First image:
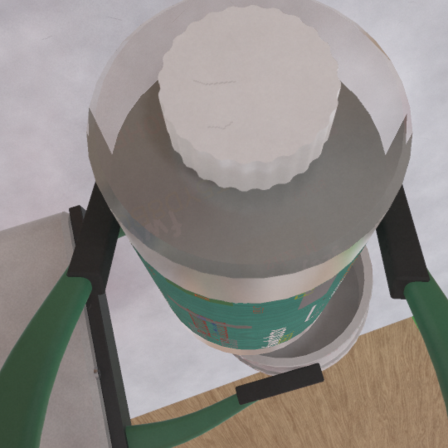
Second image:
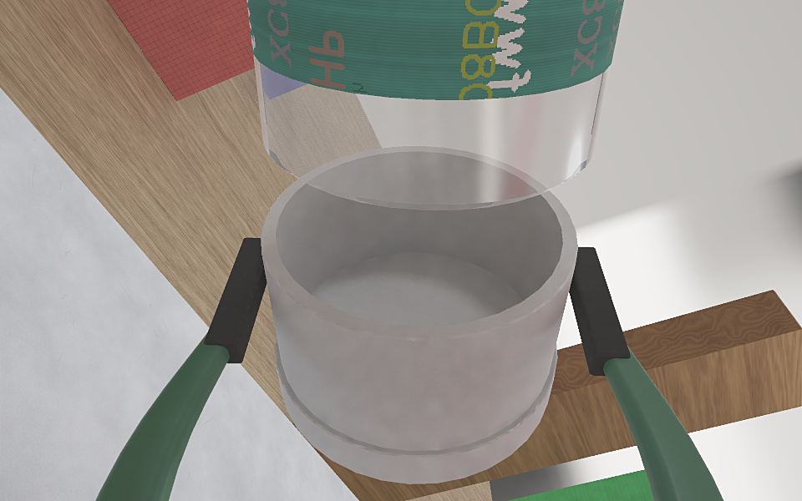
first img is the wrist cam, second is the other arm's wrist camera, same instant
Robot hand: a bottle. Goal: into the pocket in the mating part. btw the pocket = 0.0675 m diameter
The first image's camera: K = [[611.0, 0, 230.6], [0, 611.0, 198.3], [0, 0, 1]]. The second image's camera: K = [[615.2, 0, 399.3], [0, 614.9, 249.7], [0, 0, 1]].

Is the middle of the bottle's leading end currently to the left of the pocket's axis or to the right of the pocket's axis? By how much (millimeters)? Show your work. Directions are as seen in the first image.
Leading end at [246, 270], pocket at [281, 275]
Gap along the axis ≈ 29.6 mm
Pushed straight in, it lands at [255, 285]
Its miss has a component of 27.1 px to the left
Scale that way ≈ 2.39 px/mm
Offset = 27.1 / 2.39 = 11.3 mm
Answer: left, 11.3 mm

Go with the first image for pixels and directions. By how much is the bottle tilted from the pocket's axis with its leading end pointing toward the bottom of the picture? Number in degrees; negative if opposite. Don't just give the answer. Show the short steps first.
Leading end at [246, 270]
50 mm back along its center line: [247, 229]
If it were straight, that would be at [227, 233]
The difference has a component of 4.1 px toward the top of the picture
At about 3.25 px/mm, that's 4.1 / 3.25 = 1.3 mm
Its rear end leans asin(1.3 / 50) = 1° that way, so its leading end points toward the bottom of the picture
Answer: 1

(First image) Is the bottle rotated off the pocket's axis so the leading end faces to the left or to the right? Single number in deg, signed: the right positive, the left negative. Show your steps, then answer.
Leading end at [246, 270]
50 mm back along its center line: [247, 229]
If it were straight, that would be at [227, 233]
The difference has a component of 19.5 px to the right
At about 3.36 px/mm, that's 19.5 / 3.36 = 5.8 mm
Its rear end leans asin(5.8 / 50) = 7° that way, so its leading end points to the left
Answer: -7

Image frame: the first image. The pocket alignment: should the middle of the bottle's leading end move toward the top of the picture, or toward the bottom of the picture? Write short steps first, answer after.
Leading end at [246, 270], pocket at [281, 275]
Gap along the axis ≈ 29.6 mm
Pushed straight in, it lands at [255, 285]
Its miss has a component of 10.0 px toward the bottom of the picture
Scale that way ≈ 2.37 px/mm
Offset = 10.0 / 2.37 = 4.2 mm
Answer: up

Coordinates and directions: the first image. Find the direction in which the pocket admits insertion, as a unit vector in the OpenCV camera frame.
[0.14, 0.33, 0.94]

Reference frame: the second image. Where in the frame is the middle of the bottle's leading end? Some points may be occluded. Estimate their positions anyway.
[427, 138]

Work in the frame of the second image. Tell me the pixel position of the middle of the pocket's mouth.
[418, 223]

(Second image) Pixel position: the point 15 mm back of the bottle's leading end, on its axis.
[430, 59]

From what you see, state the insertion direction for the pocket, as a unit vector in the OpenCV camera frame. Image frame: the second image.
[0.00, 0.77, 0.63]

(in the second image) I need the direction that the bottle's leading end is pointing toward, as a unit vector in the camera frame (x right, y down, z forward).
[-0.01, 0.84, 0.54]

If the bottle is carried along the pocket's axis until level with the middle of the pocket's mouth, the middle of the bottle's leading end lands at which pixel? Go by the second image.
[422, 255]
